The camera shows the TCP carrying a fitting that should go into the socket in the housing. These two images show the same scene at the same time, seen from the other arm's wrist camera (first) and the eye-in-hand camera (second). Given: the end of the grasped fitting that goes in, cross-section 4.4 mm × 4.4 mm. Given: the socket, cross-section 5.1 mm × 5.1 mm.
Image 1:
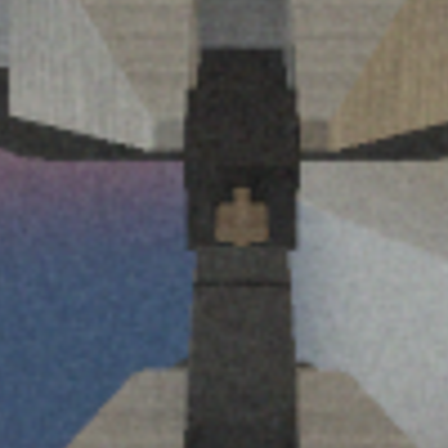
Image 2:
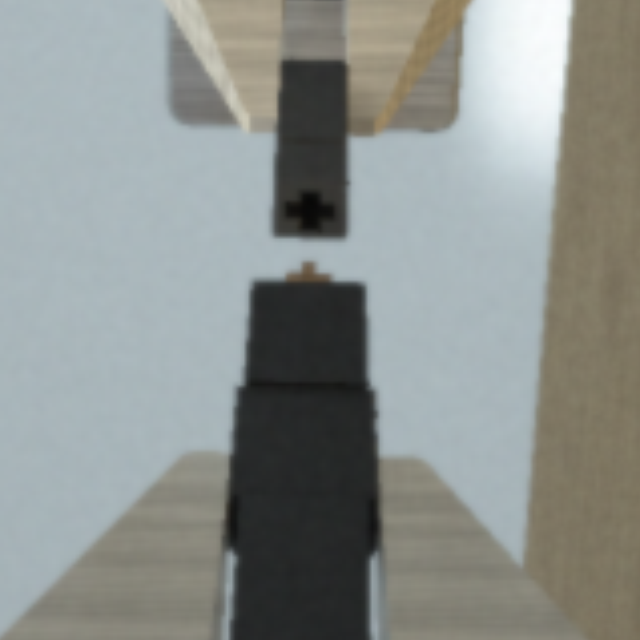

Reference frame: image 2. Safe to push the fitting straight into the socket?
Yes. It's lined up and straight, so push it straight in.
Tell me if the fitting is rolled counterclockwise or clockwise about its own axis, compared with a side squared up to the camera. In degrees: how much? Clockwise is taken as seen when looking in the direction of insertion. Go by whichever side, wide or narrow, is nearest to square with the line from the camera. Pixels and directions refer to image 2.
Unclear from this view: probably between 13° clockwise and 16° counterclockwise. I'd look again from closer, or from another side.
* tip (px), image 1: (241, 234)
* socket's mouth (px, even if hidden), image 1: (241, 287)
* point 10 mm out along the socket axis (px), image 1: (241, 234)
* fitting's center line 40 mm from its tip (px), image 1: (241, 80)
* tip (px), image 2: (308, 277)
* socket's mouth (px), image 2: (310, 211)
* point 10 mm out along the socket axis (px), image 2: (308, 277)
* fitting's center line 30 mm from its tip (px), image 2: (302, 544)
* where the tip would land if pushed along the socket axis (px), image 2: (310, 211)
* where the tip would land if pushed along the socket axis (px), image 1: (241, 287)
